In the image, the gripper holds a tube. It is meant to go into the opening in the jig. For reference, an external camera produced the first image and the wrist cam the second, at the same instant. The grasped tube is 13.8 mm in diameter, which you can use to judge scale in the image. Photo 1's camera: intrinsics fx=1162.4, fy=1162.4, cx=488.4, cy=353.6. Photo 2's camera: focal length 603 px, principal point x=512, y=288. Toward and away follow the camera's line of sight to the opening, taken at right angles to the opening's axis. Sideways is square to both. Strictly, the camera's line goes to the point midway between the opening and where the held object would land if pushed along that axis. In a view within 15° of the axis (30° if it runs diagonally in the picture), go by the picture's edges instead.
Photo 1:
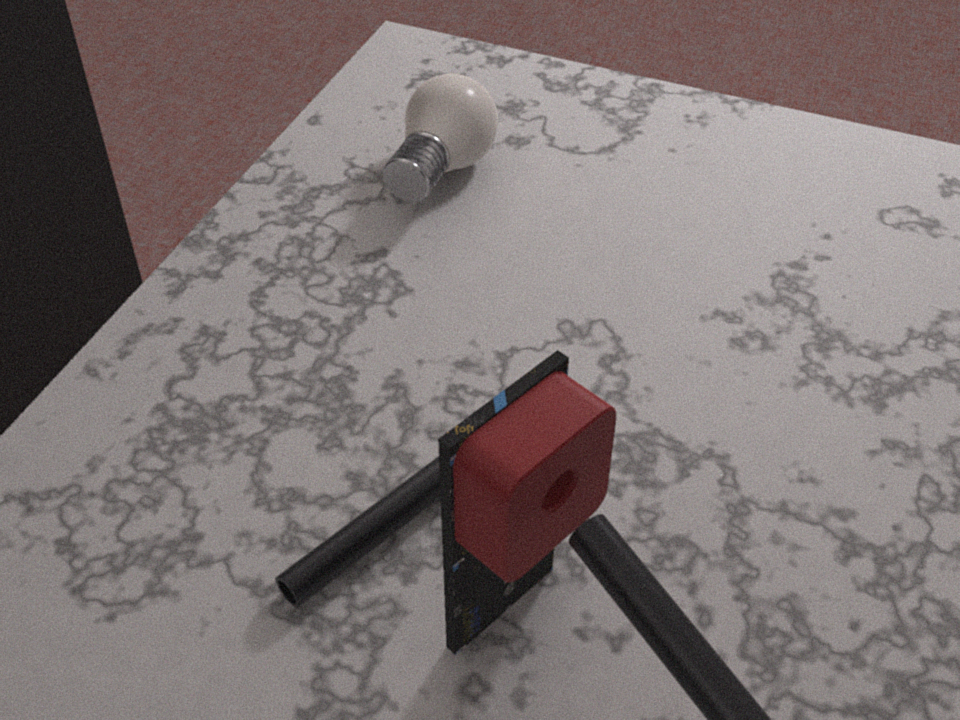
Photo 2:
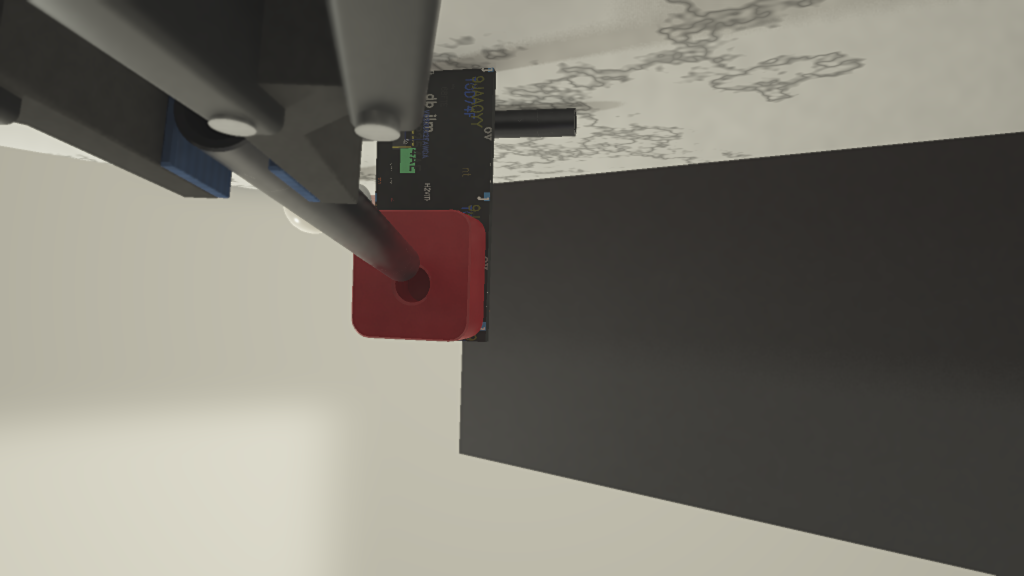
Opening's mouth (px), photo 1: x=560, y=491
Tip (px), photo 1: x=586, y=529
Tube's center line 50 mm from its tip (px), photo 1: x=693, y=662
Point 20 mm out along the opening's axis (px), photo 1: x=610, y=529
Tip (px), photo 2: x=401, y=262
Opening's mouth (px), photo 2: x=411, y=284
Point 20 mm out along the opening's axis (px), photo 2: x=390, y=282
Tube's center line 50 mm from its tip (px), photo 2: x=368, y=234
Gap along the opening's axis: 11.7 mm
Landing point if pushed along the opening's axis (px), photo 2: x=412, y=264
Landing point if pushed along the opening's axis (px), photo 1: x=558, y=507

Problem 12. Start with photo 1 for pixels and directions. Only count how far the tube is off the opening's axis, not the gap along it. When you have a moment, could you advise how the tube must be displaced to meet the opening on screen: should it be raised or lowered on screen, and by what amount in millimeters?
Raised, 4.3 mm

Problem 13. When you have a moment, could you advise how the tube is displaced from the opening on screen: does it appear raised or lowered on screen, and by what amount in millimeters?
Lowered, 4.3 mm

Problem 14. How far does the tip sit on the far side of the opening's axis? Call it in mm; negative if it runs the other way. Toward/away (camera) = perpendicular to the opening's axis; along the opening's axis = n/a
+6.3

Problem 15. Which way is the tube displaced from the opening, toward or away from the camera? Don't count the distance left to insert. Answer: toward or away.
away

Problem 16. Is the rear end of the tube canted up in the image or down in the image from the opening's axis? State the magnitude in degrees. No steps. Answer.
Down, 13°

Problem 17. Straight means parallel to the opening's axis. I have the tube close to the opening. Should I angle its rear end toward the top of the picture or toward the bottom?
Top
